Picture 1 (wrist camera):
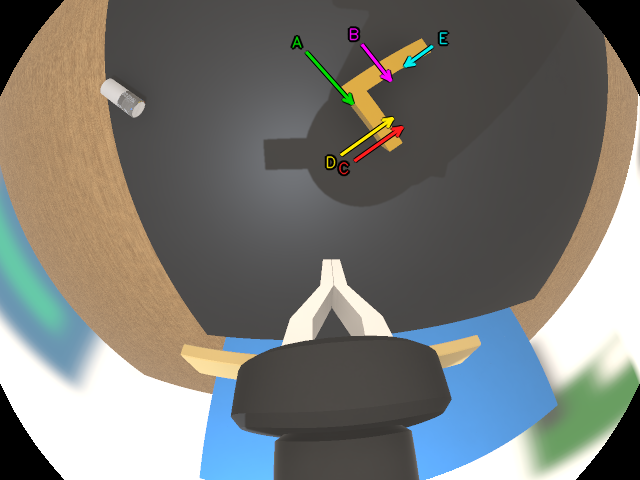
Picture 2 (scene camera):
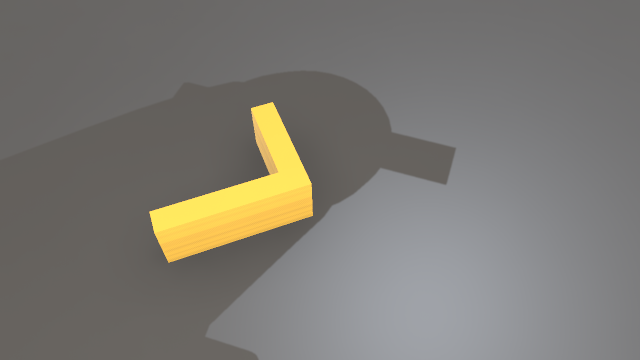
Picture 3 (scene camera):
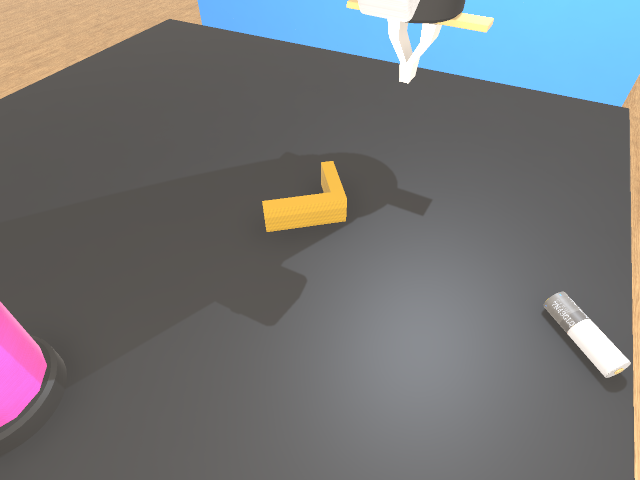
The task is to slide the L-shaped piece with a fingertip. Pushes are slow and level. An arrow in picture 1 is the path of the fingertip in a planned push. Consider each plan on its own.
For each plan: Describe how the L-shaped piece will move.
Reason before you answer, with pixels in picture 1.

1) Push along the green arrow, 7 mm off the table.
Center of mass: [379, 88]
Path: [307, 52] to [351, 103]
Looking along the push, its line passes 27 mm right of the center of mass.
Pushing on the right turns it counterclockwise.
Answer: It slides, and turns counterclockwise by about 30° (seen from above).

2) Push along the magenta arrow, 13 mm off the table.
Center of mass: [379, 88]
Path: [362, 45] to [390, 79]
Looking along the push, its line passes 14 mm left of the center of mass.
Pushing on the left turns it clockwise.
Answer: It slides, and turns clockwise by about 25° (seen from above).
